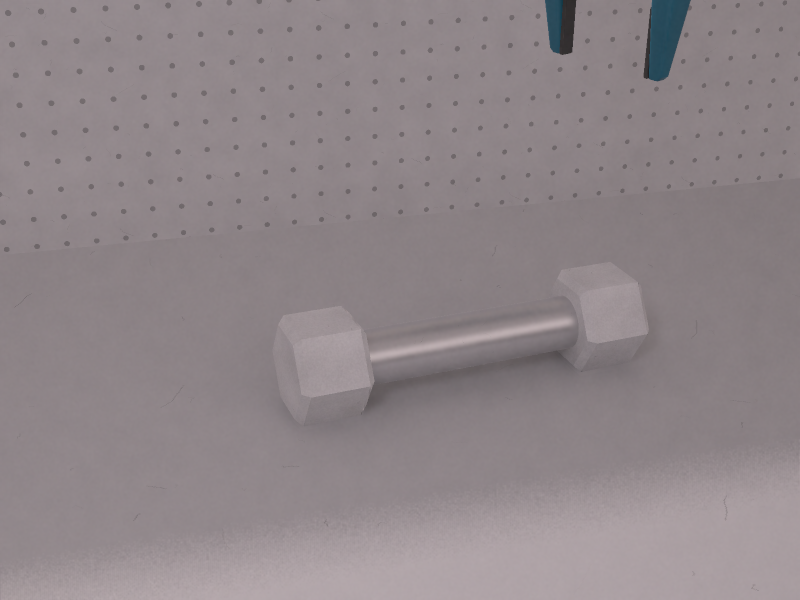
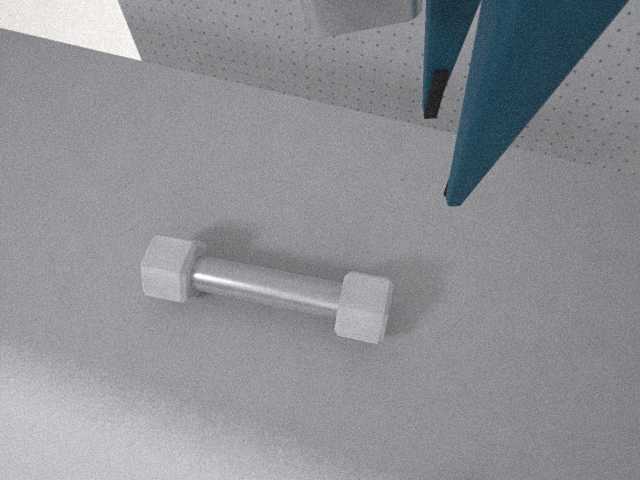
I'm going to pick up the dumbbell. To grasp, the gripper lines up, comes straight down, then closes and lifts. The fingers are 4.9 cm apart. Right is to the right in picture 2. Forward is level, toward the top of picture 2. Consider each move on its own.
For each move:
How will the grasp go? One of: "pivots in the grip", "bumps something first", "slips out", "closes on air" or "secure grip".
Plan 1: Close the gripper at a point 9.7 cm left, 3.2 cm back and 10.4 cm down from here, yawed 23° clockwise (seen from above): secure grip
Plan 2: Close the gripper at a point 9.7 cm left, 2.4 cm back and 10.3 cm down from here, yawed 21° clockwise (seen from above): secure grip
